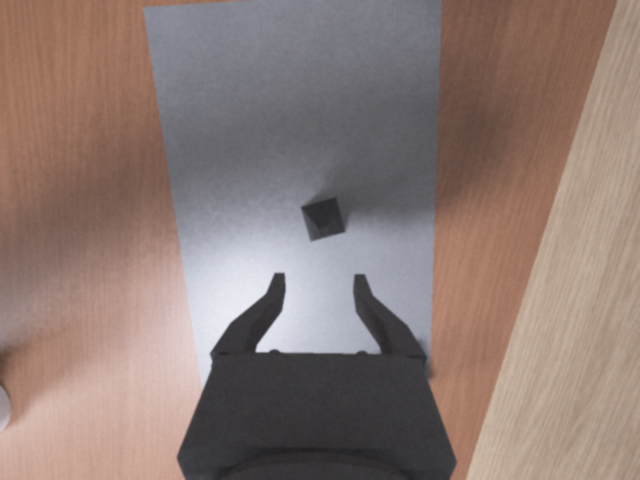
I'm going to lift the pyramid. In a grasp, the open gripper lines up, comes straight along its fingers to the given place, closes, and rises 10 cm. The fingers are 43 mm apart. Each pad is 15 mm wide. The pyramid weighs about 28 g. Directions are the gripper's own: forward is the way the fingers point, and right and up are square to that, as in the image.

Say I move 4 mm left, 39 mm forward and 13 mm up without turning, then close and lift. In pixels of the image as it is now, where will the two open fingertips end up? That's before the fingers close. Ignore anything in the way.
[286, 234] and [344, 235]

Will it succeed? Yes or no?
Yes

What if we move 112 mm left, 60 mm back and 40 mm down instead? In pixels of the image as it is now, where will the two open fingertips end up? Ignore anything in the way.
[56, 415] and [140, 416]

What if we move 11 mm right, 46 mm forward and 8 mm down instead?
[307, 252] and [360, 253]

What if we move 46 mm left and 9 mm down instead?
[216, 291] and [282, 292]

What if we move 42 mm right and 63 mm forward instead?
[344, 233] and [395, 234]
